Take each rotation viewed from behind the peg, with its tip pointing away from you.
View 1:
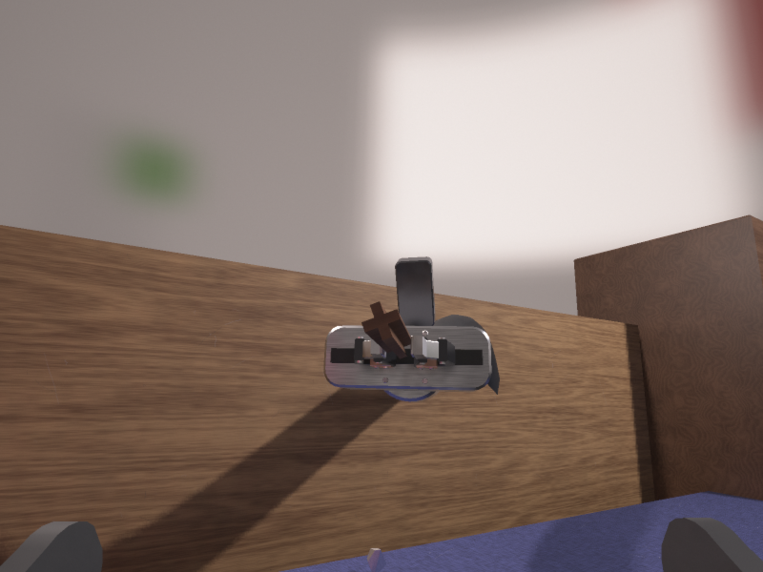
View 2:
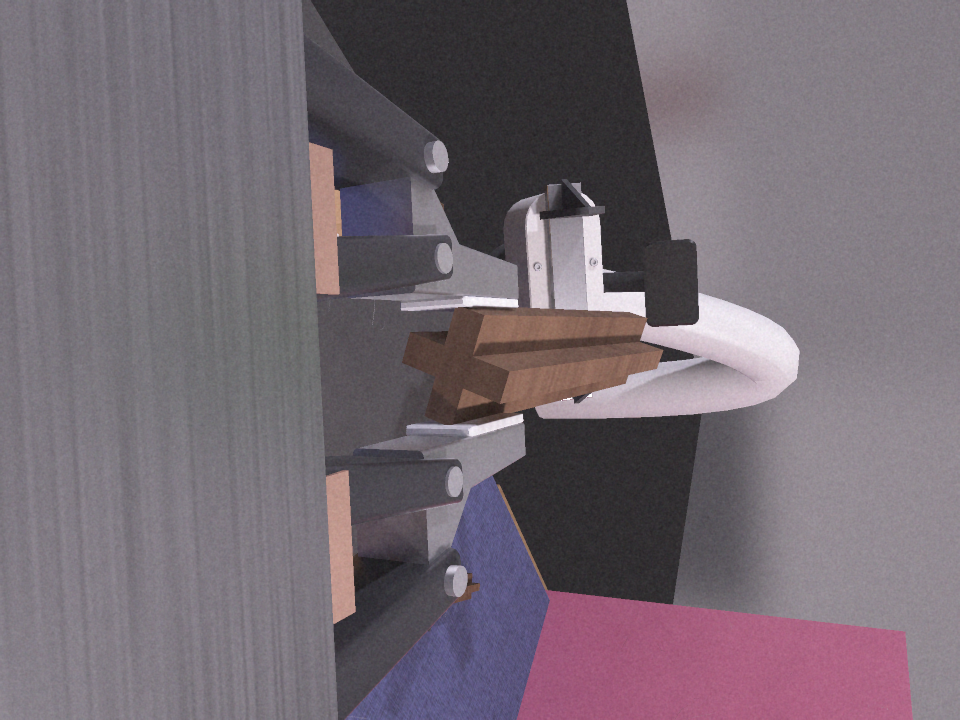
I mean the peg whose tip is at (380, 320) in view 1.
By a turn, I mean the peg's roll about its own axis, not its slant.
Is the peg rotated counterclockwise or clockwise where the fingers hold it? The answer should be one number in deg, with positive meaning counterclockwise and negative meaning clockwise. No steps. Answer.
-21
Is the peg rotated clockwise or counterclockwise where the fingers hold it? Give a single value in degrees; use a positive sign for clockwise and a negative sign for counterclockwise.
21
